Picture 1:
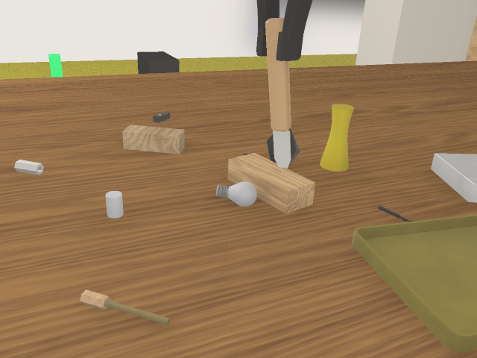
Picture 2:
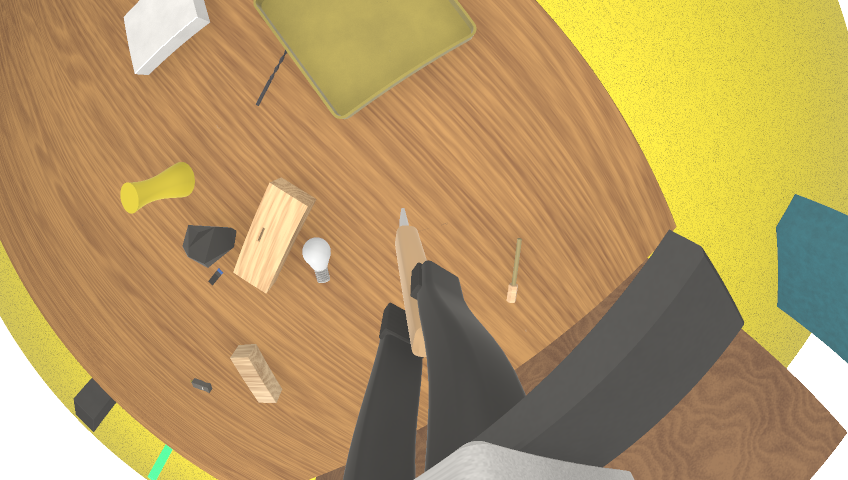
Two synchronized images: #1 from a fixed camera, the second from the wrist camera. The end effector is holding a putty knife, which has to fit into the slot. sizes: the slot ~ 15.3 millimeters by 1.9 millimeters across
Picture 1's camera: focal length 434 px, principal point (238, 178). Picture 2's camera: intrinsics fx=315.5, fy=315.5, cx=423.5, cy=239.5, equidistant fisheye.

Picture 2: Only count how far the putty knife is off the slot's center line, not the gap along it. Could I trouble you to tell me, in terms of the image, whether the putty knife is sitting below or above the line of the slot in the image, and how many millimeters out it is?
Above, 33.8 mm

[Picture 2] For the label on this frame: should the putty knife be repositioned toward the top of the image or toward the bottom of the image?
Bottom

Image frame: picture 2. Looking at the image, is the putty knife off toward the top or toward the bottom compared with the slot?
It's off toward the top of the image.

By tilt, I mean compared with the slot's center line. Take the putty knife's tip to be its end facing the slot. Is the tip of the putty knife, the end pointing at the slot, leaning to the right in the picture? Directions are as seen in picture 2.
No

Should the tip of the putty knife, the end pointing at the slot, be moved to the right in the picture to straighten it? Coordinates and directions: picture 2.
Yes

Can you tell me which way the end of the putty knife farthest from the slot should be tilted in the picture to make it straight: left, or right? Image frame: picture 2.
Left

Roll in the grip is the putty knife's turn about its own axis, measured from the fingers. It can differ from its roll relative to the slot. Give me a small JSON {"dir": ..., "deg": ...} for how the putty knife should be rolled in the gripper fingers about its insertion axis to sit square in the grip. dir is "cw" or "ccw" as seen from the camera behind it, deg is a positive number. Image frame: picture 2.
{"dir": "cw", "deg": 24.4}

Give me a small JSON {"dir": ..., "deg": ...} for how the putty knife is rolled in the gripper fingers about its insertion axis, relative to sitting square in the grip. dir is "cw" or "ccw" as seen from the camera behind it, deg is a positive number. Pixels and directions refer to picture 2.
{"dir": "ccw", "deg": 24.4}

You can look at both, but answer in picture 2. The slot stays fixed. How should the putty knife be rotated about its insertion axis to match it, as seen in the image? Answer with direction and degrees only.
clockwise 24.4 degrees

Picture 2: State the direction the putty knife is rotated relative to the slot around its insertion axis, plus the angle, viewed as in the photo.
counterclockwise, 24.4°

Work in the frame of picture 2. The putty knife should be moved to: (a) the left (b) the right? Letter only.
a

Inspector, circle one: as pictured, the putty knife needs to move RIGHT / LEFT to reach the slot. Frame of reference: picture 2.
Left

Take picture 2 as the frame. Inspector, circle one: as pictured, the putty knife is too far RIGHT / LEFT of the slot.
Right

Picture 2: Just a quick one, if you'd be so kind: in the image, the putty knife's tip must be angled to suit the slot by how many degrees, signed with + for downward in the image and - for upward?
+6.0°
